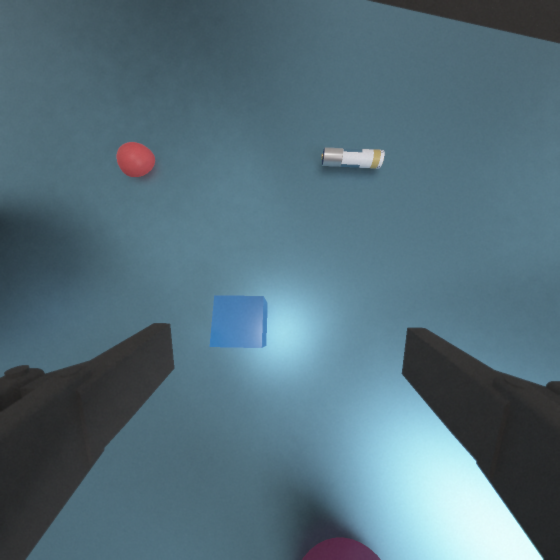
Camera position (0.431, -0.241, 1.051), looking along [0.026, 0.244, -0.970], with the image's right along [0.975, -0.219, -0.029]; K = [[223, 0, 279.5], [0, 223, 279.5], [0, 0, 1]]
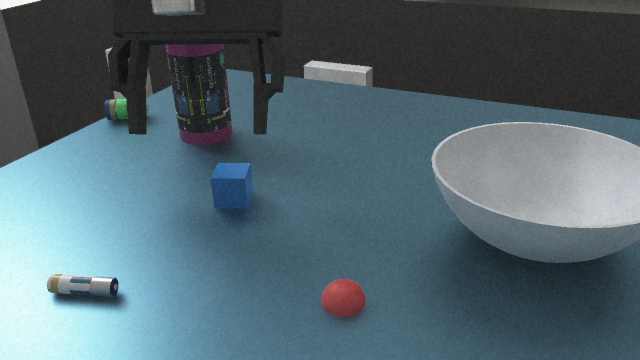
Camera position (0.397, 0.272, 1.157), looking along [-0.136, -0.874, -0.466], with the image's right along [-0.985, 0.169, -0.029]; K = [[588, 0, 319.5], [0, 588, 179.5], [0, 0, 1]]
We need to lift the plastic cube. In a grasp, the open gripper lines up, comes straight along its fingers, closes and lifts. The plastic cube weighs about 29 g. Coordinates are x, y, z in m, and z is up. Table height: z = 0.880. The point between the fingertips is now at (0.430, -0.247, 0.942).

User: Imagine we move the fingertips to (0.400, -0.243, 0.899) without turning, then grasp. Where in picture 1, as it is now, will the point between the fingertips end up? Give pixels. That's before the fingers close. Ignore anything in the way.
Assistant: (239, 350)

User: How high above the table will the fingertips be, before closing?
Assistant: 0.019 m

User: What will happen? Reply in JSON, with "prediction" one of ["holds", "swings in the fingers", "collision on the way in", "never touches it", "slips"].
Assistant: {"prediction": "holds"}
